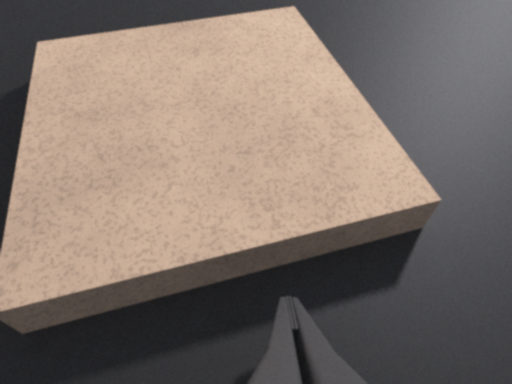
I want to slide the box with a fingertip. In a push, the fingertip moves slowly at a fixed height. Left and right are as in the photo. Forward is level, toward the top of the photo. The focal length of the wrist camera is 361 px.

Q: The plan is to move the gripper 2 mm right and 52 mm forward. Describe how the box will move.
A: It slides, and turns counterclockwise by about 10° (seen from above).
